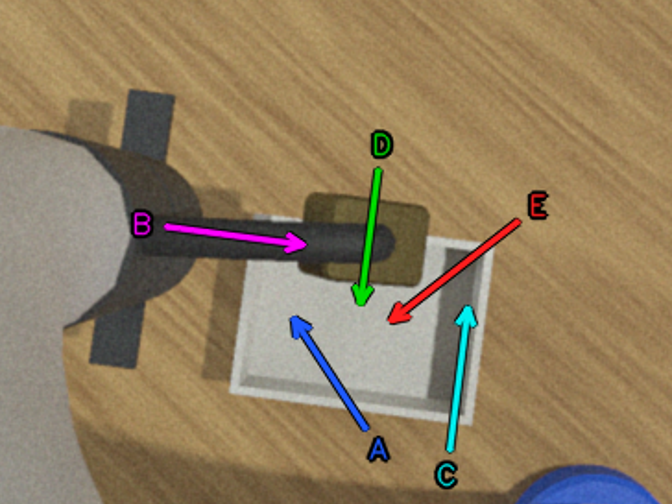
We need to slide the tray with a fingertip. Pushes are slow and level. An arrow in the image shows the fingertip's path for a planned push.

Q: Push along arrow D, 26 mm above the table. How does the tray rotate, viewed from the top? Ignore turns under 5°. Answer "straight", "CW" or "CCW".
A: straight
